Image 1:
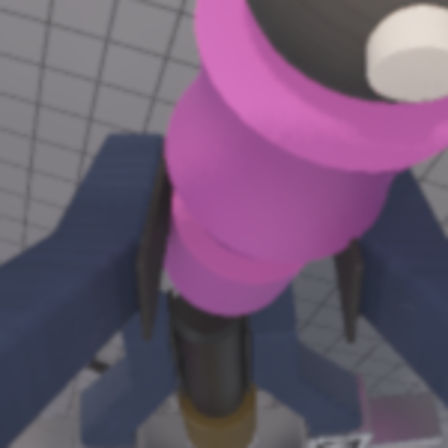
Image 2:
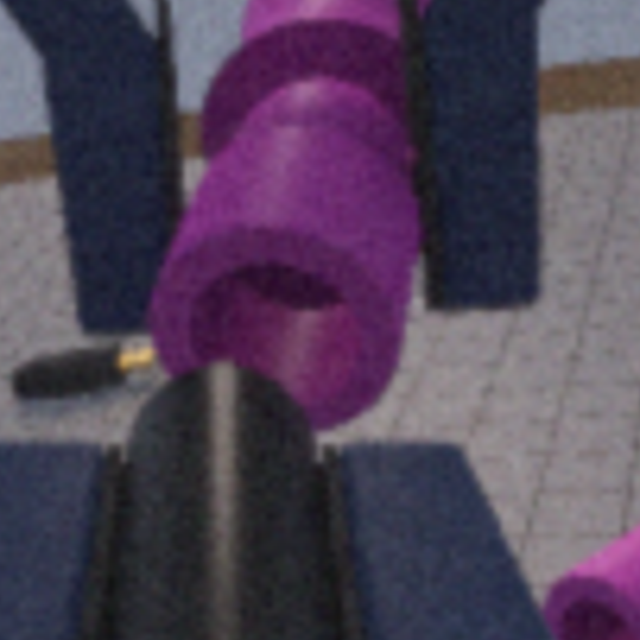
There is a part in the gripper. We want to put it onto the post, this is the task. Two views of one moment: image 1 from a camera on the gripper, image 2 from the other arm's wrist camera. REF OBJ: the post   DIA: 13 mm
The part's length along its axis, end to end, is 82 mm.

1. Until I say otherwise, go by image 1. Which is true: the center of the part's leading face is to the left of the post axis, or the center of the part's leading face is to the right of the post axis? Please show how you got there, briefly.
Leading end at (227, 250), post at (207, 307)
Gap along the axis ≈ 19.7 mm
Pushed straight on, it lands at (230, 307)
Its miss has a component of 23.7 px right
Scale that way ≈ 5.65 px/mm
Offset = 23.7 / 5.65 = 4.2 mm
=> Right

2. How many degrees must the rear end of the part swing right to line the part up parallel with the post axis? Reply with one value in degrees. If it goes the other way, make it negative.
-10

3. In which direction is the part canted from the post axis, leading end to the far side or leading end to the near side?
Far side
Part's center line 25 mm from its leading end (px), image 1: (262, 187)
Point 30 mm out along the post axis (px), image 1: (196, 213)
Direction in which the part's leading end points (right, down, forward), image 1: [-0.22, 0.40, 0.89]
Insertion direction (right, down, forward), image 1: [-0.02, 0.59, 0.80]
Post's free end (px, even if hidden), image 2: (221, 444)
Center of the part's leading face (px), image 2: (273, 337)
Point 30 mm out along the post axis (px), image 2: (221, 297)
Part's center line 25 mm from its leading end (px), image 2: (315, 189)
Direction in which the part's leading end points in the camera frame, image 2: [-0.18, 0.63, -0.76]
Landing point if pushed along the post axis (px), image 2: (282, 440)

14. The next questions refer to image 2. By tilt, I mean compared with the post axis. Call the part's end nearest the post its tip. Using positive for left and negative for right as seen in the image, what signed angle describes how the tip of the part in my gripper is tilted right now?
11°

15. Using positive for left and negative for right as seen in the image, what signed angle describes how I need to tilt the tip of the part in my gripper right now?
-11°
